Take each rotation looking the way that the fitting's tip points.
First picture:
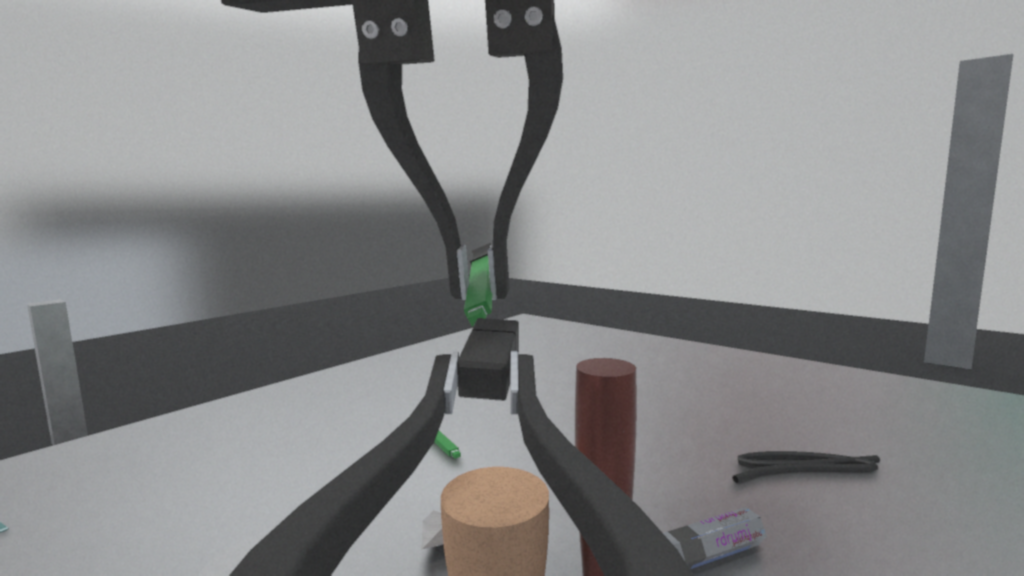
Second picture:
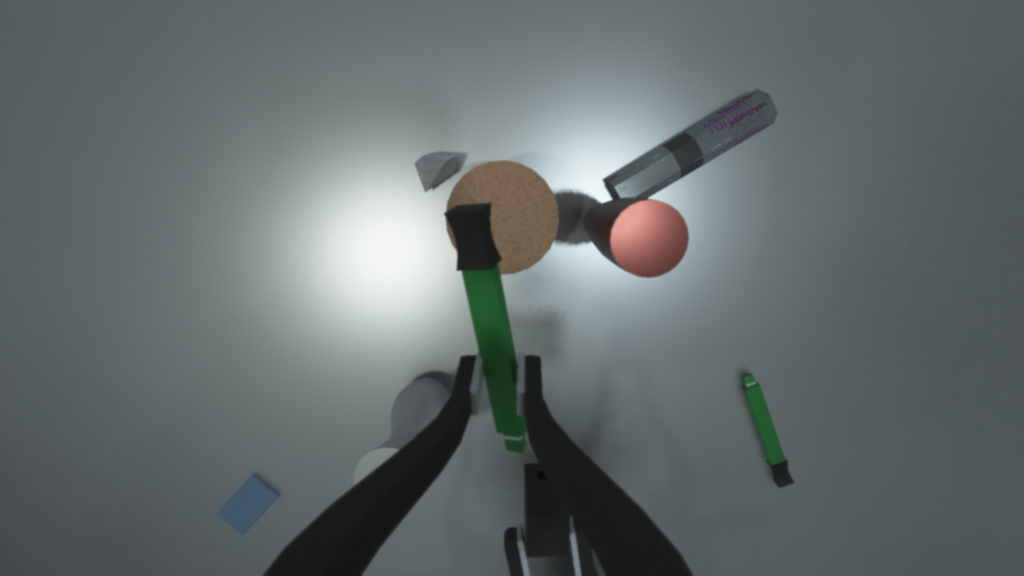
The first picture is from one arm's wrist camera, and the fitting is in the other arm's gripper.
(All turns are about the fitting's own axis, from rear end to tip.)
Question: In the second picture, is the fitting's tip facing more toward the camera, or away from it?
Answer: away
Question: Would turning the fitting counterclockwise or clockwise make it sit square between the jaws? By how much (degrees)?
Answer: 20° counterclockwise
